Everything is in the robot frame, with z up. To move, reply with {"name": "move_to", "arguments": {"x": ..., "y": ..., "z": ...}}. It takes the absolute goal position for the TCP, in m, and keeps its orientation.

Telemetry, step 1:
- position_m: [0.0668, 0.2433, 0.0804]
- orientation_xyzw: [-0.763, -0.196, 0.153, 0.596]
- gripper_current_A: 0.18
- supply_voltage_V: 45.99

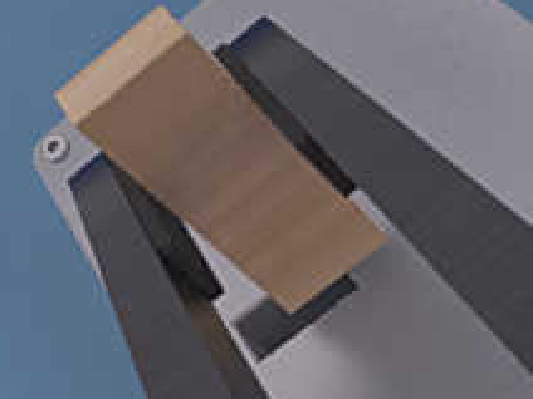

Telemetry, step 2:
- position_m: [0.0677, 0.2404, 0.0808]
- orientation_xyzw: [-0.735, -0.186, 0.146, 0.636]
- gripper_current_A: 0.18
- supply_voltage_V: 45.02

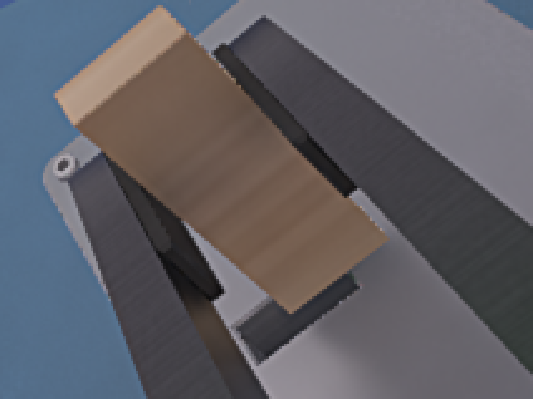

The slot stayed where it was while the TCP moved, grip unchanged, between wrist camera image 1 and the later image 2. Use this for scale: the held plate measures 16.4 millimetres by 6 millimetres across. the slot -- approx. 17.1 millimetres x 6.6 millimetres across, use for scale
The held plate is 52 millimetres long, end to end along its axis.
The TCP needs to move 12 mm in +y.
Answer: {"name": "move_to", "arguments": {"x": 0.0677, "y": 0.2524, "z": 0.0808}}
